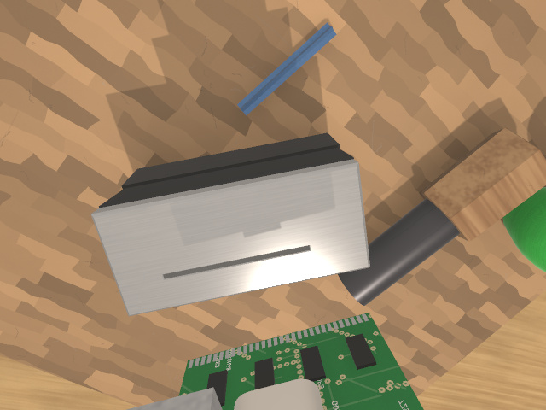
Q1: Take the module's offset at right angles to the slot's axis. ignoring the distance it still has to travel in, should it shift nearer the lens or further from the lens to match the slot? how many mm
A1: nearer the lens, 9.8 mm

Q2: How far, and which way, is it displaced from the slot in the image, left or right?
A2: 15.3 mm right

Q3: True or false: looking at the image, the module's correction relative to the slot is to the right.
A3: False

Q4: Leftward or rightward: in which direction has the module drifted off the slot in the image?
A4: Rightward

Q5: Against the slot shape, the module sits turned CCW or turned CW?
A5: CCW
